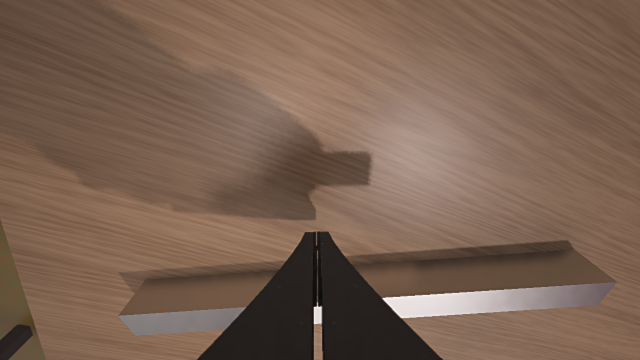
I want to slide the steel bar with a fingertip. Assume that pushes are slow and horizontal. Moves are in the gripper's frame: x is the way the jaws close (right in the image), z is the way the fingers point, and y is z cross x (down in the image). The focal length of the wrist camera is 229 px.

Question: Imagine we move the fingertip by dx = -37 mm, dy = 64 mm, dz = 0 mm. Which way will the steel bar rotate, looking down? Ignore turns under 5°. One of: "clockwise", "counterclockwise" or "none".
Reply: counterclockwise

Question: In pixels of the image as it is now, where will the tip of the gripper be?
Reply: (255, 318)

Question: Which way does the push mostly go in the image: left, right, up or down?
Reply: down
